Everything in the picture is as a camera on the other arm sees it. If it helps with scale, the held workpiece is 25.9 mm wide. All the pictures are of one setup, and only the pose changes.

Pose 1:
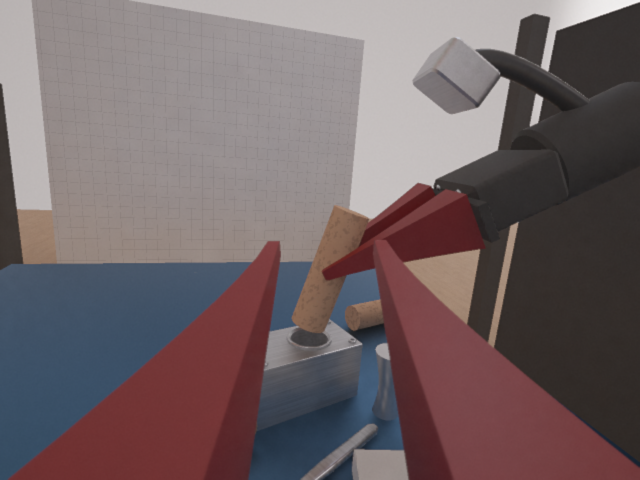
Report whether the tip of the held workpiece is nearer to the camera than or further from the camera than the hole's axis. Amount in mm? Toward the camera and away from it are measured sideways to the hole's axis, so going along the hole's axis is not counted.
nearer, 1.4 mm
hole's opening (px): (309, 336)
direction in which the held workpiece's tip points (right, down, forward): [-0.35, 0.92, 0.18]
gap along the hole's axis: 10.8 mm

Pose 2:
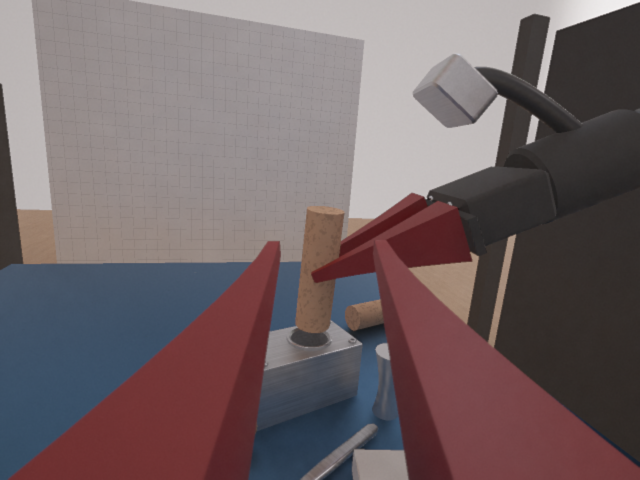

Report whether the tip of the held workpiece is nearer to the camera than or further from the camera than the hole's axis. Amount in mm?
further, 4.5 mm
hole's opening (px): (309, 336)
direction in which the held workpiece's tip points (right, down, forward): [-0.11, 0.95, 0.28]
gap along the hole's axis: 7.7 mm

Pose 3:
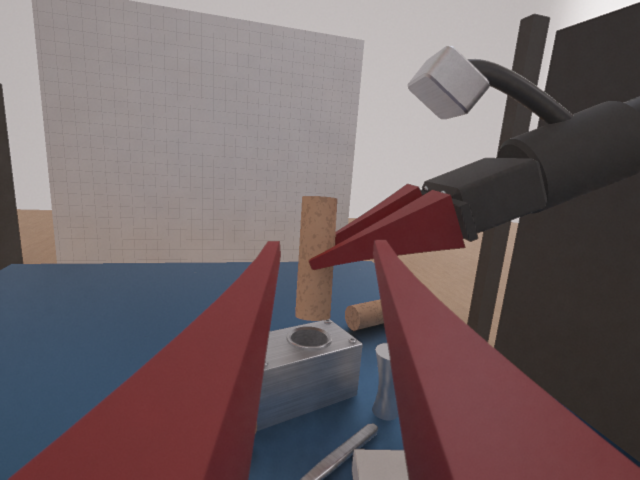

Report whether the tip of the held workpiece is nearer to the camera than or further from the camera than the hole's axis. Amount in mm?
further, 1.8 mm
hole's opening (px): (309, 336)
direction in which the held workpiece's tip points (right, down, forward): [-0.06, 1.00, 0.03]
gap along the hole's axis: 15.0 mm

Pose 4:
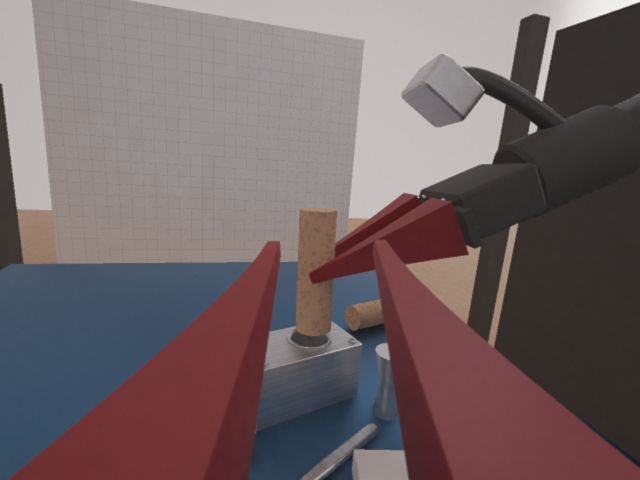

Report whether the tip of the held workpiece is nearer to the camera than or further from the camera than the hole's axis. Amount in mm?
nearer, 1.0 mm
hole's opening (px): (309, 336)
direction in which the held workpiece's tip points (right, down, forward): [-0.04, 0.98, 0.19]
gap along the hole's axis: 7.0 mm

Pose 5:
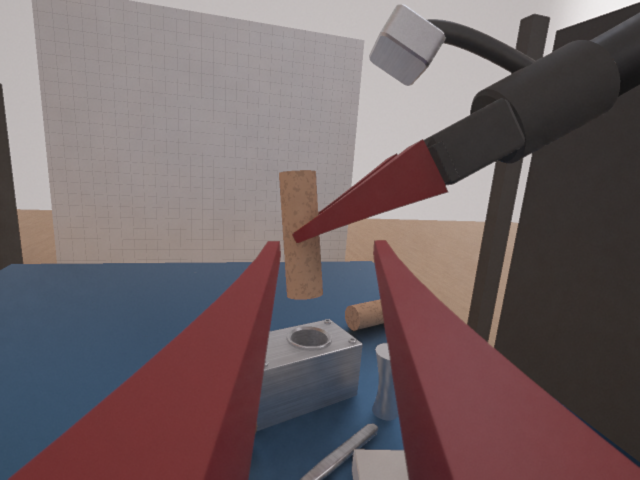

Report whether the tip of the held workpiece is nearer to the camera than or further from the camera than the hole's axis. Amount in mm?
nearer, 0.3 mm
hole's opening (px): (309, 336)
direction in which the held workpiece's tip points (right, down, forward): [0.06, 0.99, 0.09]
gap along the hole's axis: 32.3 mm

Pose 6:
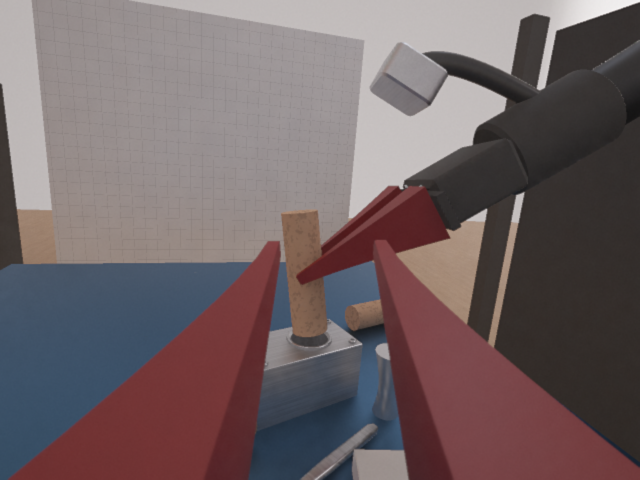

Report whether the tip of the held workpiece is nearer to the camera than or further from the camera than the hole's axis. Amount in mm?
0.0 mm
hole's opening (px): (309, 336)
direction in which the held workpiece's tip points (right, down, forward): [0.08, 0.98, 0.16]
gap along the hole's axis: 5.3 mm

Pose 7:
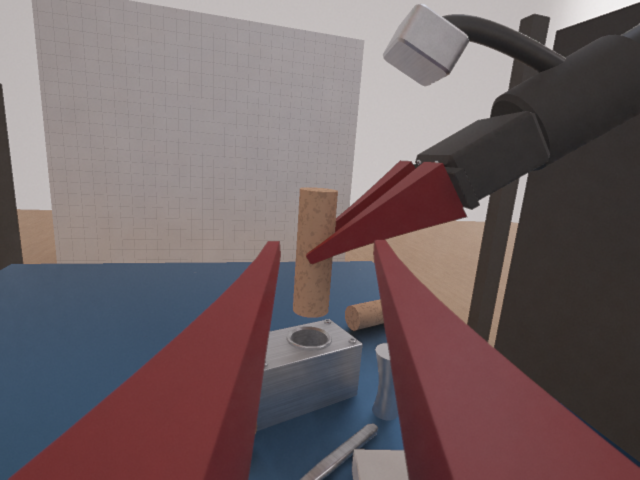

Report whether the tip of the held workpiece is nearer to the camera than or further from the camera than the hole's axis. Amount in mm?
nearer, 0.1 mm
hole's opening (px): (309, 336)
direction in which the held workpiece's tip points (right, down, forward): [-0.07, 0.97, 0.23]
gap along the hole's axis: 20.9 mm

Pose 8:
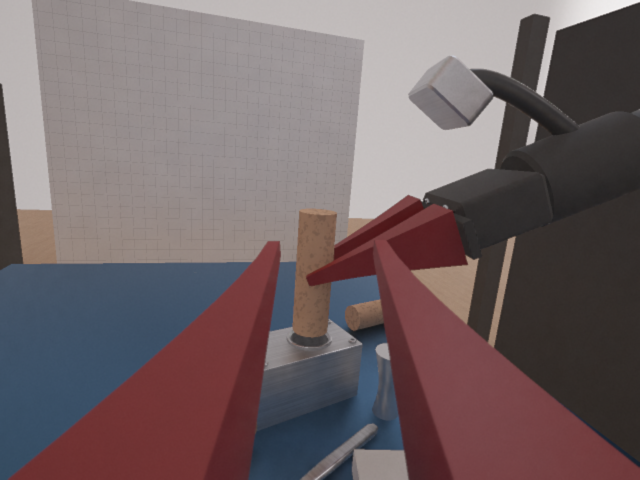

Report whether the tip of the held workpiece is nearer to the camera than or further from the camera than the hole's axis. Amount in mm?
0.0 mm
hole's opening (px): (309, 336)
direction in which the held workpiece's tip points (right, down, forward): [-0.07, 0.97, 0.23]
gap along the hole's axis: 5.9 mm
